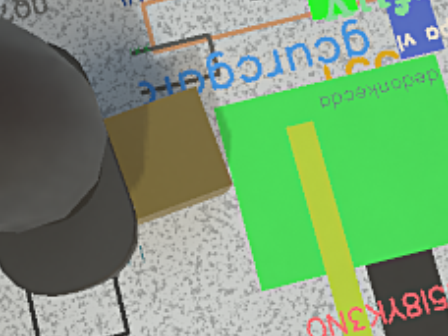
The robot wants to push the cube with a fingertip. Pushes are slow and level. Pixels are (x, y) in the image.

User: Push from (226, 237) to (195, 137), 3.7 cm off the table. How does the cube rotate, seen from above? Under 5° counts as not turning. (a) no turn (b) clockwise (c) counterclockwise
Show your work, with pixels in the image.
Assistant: In the image, it goes mostly up.
The center of mass is at (164, 158).
The push's line passes right of the center of mass.
Pushing up, right of the center of mass, turns it counterclockwise.
Answer: c
